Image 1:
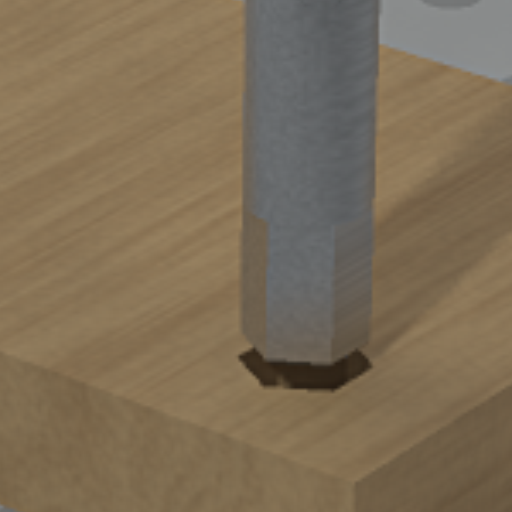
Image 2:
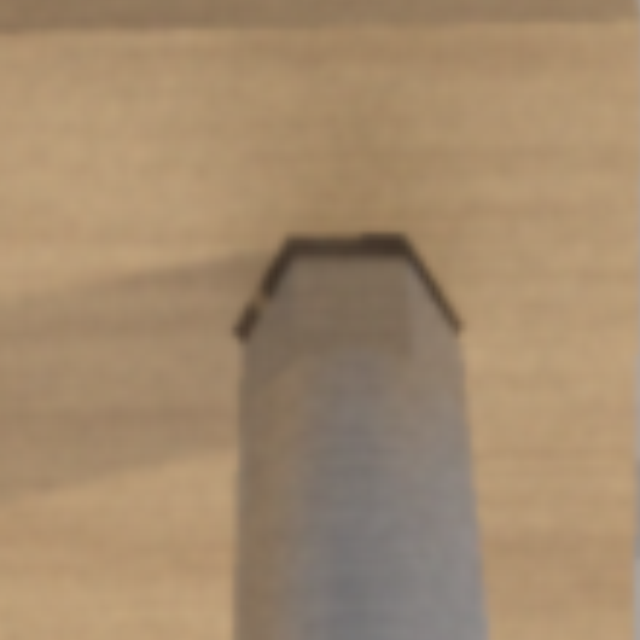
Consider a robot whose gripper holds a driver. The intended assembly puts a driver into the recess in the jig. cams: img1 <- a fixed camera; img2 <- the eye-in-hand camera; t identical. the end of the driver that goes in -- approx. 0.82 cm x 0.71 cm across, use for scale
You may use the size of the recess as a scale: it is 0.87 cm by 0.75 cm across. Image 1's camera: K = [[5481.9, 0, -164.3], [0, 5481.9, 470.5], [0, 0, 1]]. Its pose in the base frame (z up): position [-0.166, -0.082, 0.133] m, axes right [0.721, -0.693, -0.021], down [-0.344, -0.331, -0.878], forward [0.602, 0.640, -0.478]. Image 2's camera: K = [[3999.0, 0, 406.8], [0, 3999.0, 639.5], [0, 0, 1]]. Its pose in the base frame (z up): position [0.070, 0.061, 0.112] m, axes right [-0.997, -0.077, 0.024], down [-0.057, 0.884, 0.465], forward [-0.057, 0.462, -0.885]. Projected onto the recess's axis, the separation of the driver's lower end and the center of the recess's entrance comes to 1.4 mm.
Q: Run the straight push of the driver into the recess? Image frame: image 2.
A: Yes. It's lined up and straight, so push it straight in.
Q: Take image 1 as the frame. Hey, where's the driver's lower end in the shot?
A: (304, 342)
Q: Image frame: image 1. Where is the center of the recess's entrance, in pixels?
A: (305, 361)
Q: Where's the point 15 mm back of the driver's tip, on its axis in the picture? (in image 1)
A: (309, 125)
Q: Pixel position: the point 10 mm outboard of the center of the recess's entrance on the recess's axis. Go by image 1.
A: (308, 218)
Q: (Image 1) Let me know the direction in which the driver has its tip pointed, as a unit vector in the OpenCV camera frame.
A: [0.02, 0.88, 0.48]
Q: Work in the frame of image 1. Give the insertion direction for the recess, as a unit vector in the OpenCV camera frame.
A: [0.02, 0.88, 0.48]
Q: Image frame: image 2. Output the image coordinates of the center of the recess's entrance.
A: (348, 328)
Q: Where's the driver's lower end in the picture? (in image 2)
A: (351, 342)
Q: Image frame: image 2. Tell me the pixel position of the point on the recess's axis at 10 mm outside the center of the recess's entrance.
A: (351, 440)
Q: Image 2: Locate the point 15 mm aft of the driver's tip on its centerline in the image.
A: (356, 520)
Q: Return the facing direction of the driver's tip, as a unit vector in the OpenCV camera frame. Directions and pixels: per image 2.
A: [-0.02, -0.47, 0.88]
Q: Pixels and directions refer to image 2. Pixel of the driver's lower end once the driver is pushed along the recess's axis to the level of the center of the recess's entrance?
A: (351, 328)
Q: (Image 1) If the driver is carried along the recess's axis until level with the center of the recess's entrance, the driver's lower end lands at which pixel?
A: (304, 362)
